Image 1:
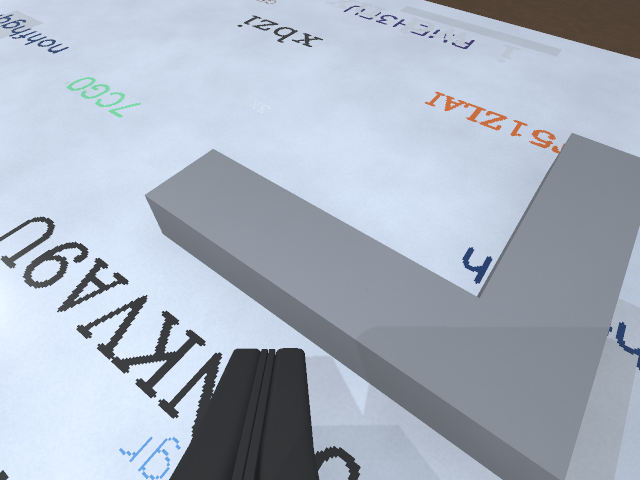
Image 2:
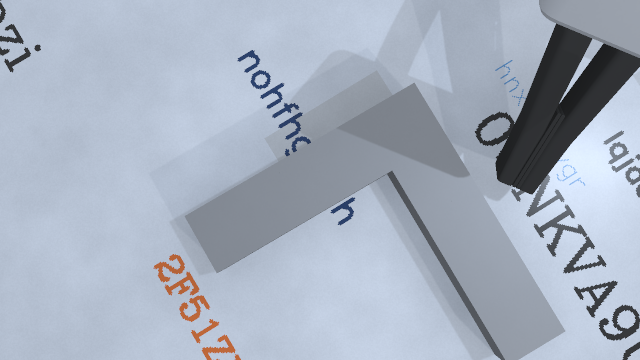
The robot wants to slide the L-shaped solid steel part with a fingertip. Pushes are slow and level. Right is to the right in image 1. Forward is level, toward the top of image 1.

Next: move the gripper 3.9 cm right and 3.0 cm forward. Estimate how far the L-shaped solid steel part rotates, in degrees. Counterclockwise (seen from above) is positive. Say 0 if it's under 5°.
0

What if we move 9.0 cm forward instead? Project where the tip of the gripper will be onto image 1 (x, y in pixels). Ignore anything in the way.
[288, 148]

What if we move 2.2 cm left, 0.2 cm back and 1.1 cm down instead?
[188, 402]
